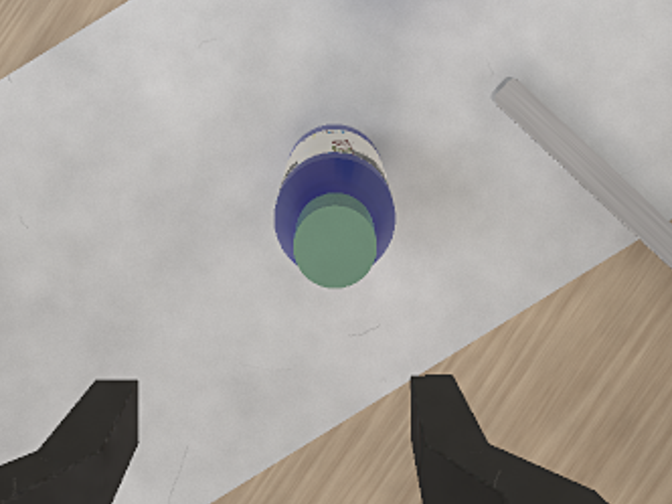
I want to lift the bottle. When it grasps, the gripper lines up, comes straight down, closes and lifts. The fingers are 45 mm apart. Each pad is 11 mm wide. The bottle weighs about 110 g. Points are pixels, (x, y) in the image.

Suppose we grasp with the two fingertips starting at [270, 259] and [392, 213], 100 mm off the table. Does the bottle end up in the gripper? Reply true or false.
true
